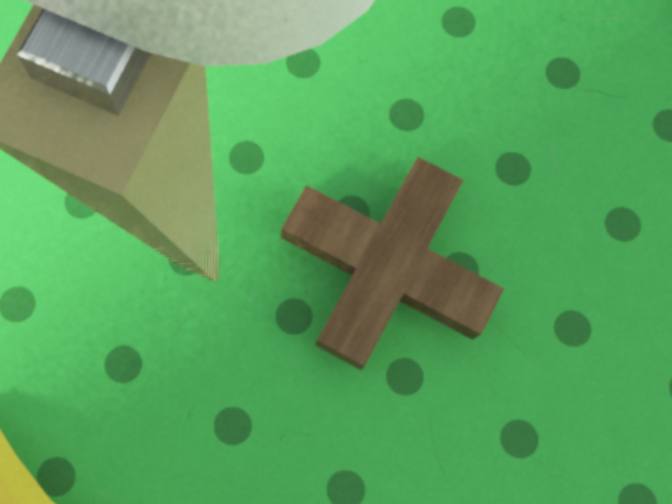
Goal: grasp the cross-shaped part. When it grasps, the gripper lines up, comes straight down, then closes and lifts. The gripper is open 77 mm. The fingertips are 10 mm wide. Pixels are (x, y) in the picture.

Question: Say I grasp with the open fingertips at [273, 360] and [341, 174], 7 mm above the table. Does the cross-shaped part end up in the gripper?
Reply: Yes.
